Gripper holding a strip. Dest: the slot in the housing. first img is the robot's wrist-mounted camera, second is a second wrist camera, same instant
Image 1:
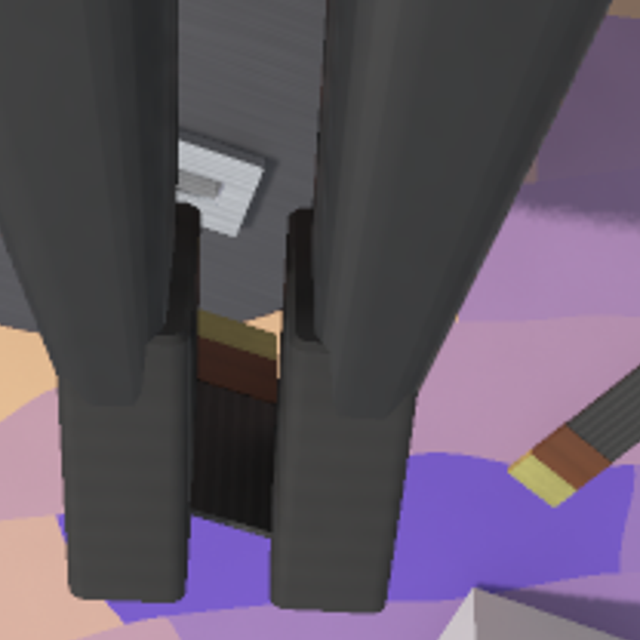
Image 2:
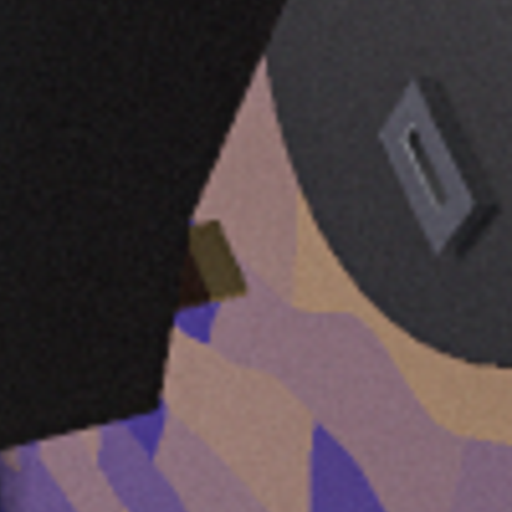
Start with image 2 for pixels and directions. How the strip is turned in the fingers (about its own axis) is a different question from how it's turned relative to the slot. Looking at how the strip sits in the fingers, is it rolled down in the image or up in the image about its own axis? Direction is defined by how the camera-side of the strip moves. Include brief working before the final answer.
Across its tip, its midline runs from (216, 221) to (248, 292)
Square in the fingers, that would run from (213, 231) to (251, 283)
So it's rolled about 19° down in the image
Answer: Down

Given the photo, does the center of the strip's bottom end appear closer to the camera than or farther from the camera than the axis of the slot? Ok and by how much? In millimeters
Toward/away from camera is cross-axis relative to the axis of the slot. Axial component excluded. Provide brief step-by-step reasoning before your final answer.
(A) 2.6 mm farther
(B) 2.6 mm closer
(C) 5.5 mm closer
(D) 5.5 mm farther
Image 2: tip at (232, 256), slot at (424, 168)
Image 1: tip at (231, 324), slot at (174, 178)
Let g be the gap along the axis, d the offset away from image 2's camera, and s the offset downward in image 2
s ≈ 5.4 mm
In image 2 it looks 18.0 mm out along the axis: 0.84 g + 0.54 d - 0.01 s = 18.0
In image 1 it looks 7.6 mm across the axis (right is positive): -0.63 d + 0.77 s = 7.6
Solving: g = 25.0 mm, d = -5.5 mm
Answer: C
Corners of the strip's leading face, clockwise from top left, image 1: (189, 305), (277, 334), (273, 342), (185, 314)
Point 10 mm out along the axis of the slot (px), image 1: (164, 228)
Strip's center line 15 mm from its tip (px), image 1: (226, 431)
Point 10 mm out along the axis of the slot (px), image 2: (337, 182)
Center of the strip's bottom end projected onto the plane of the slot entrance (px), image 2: (459, 216)
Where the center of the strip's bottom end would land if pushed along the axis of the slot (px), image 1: (249, 188)
